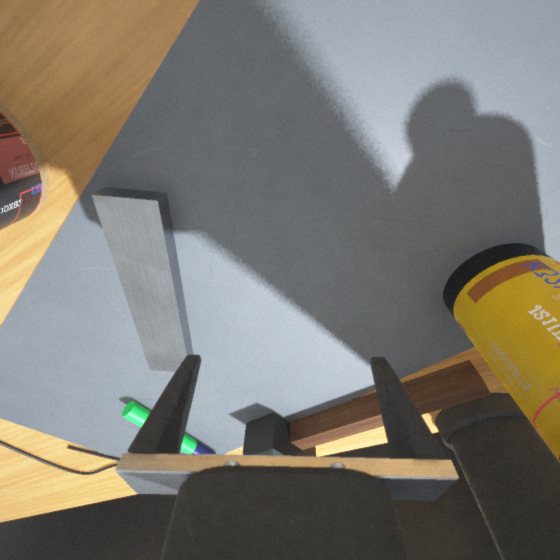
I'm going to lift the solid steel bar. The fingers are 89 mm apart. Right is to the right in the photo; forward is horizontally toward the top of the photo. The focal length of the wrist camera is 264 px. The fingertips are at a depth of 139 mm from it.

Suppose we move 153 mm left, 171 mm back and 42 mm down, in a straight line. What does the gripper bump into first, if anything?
Nothing
